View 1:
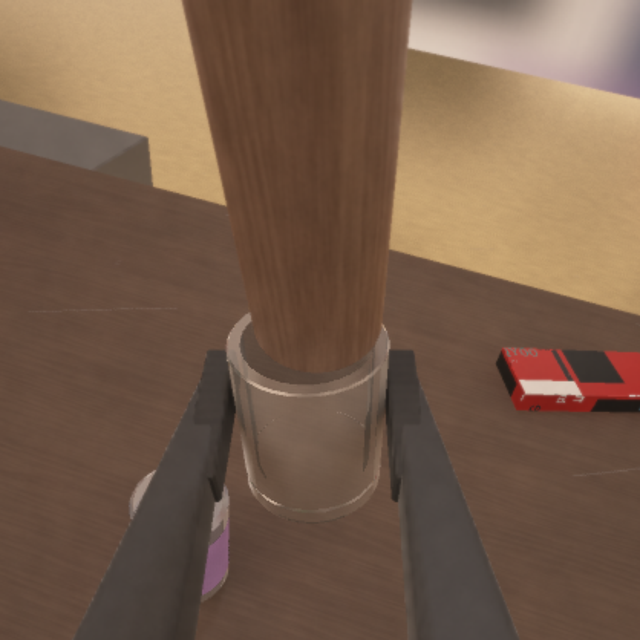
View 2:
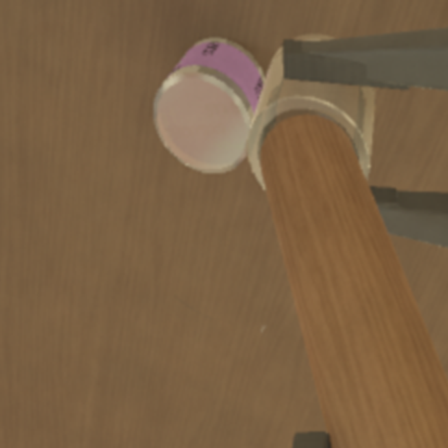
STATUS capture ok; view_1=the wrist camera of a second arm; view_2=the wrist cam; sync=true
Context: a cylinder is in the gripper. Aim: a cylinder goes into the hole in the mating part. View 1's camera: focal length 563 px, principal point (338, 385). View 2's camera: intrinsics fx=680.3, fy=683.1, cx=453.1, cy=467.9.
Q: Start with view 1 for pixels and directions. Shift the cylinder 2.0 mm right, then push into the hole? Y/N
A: No. That move goes the wrong way. Tilt the cylinder's rear end 15 degrees to the far side, pivoting on its leading end. Move the cylinder 2.0 mm left. Then push it straight in.
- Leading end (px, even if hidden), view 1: (318, 325)
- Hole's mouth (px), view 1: (308, 339)
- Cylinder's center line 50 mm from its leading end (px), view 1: (301, 43)
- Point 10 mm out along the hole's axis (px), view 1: (305, 294)
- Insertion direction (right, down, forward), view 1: [0.00, 0.74, 0.68]
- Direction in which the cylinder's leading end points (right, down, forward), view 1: [0.01, 0.53, 0.85]
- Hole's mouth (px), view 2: (309, 160)
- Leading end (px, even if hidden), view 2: (306, 158)
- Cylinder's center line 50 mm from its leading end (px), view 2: (348, 284)
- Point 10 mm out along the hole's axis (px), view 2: (305, 180)
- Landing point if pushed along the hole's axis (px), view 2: (308, 152)
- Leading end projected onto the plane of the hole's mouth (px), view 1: (318, 338)
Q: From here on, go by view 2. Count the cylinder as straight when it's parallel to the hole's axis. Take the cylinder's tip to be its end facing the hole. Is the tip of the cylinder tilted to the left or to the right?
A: The tip is tilted to the left.
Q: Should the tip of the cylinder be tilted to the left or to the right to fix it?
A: The tip should be tilted to the right.
